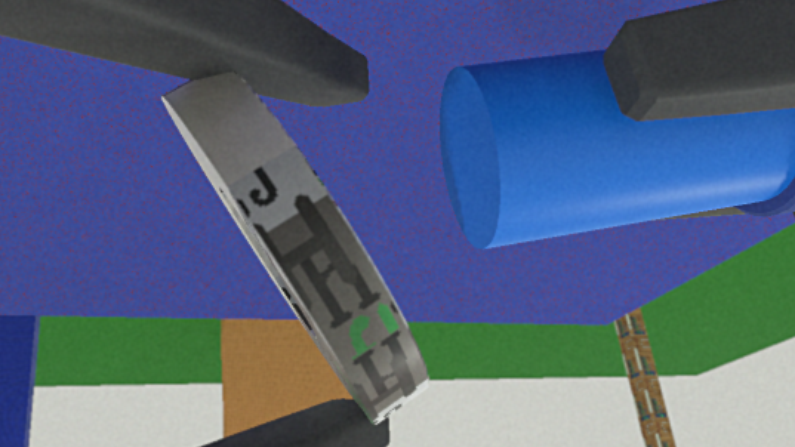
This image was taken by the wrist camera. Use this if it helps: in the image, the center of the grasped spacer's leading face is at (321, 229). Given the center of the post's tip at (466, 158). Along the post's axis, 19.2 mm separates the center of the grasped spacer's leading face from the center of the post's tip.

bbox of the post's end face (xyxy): [439, 66, 500, 248]
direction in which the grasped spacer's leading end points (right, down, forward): [0.82, -0.53, 0.21]
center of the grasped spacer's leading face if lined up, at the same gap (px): (322, 179)
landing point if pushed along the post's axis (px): (453, 208)
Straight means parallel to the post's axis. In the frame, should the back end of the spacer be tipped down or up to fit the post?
up
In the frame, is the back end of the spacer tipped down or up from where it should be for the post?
down
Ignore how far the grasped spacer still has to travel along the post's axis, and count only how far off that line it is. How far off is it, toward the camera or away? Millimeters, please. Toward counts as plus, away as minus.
-9.8 mm
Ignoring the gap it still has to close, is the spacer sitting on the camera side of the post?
No
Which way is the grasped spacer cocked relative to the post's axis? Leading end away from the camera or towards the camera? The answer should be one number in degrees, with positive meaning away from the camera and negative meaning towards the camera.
1
